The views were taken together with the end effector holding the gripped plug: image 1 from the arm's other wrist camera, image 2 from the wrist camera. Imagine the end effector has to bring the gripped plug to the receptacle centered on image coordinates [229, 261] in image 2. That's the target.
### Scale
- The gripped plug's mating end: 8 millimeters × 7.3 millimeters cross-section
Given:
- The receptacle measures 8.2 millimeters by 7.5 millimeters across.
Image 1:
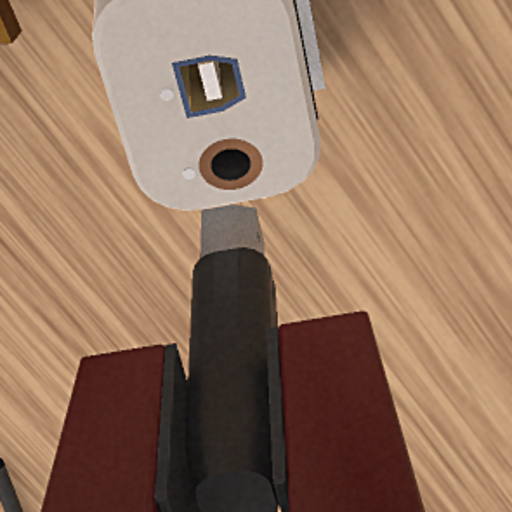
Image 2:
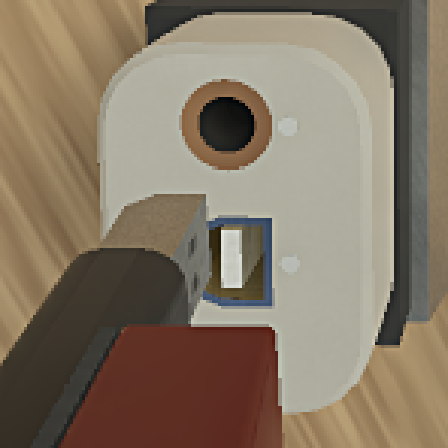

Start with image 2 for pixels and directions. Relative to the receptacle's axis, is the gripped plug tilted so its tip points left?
Yes
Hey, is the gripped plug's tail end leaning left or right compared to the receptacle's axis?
Right
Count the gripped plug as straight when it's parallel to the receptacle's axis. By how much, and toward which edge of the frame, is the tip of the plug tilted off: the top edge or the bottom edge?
8° toward the top edge
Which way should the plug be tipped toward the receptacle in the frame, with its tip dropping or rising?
dropping
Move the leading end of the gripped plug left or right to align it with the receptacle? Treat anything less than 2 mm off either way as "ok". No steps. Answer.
ok
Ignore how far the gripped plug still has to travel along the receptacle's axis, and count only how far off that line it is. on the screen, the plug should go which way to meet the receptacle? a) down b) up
a
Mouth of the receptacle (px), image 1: [210, 84]
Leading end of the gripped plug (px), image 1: [234, 228]
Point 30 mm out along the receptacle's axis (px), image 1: [221, 218]
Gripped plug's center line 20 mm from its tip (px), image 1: [234, 320]
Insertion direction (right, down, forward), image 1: [-0.03, -0.58, 0.82]
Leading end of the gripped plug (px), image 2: [168, 233]
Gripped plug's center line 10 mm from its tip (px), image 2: [136, 291]
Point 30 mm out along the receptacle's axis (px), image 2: [136, 398]
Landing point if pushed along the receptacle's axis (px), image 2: [226, 165]
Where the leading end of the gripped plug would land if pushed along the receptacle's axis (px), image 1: [225, 141]
